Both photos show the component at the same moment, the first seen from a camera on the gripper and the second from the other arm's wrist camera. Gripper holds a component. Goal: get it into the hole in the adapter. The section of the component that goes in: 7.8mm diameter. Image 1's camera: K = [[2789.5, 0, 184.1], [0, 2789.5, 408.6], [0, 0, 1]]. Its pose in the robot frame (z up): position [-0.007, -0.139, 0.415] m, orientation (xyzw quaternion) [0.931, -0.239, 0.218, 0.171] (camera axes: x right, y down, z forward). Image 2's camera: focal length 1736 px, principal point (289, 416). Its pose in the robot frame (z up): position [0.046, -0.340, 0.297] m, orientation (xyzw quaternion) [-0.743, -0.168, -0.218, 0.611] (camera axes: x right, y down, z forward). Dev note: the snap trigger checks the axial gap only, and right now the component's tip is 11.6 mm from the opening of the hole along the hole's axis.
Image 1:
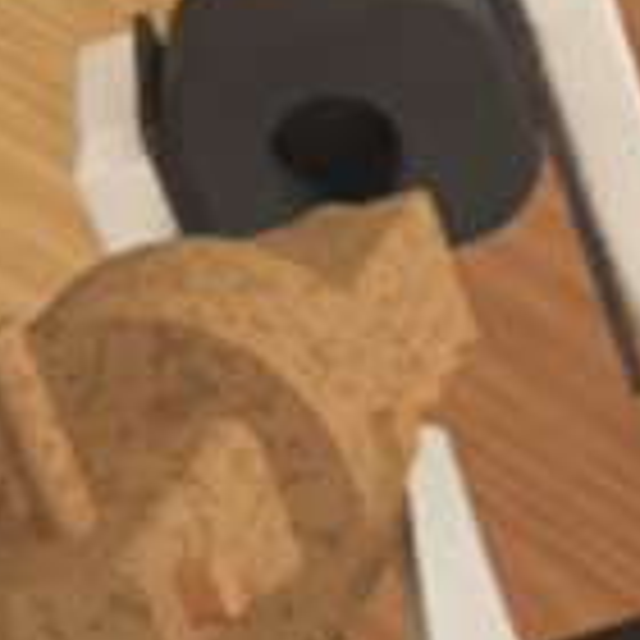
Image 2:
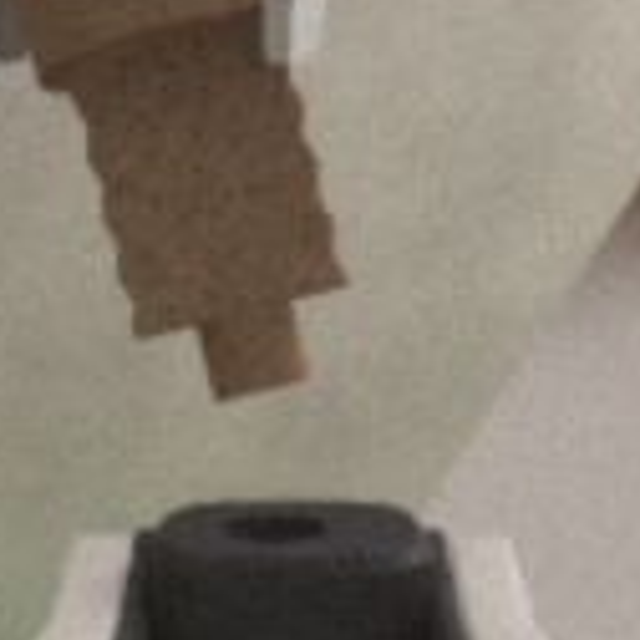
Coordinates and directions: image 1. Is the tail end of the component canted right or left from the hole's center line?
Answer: left
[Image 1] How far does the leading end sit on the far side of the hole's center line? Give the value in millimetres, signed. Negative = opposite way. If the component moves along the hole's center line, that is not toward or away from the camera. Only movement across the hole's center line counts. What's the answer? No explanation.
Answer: +2.1
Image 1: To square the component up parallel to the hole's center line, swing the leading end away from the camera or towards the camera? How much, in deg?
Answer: towards, 6.3°
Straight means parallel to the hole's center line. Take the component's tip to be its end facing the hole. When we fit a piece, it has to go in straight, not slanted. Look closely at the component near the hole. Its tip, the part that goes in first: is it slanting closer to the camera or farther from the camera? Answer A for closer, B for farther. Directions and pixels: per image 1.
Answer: B
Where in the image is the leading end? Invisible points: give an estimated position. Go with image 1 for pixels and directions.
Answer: (344, 264)
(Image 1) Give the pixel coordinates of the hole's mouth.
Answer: (335, 160)
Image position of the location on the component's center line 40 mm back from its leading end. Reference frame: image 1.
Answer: (136, 541)
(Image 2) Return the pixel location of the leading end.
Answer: (263, 391)
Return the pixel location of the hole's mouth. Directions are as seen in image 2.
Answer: (272, 528)
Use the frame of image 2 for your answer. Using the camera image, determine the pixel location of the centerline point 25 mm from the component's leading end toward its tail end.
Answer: (182, 79)
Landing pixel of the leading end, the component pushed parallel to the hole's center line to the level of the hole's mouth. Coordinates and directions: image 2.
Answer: (263, 534)
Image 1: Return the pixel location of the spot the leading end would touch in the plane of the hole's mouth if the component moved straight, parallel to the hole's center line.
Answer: (335, 190)
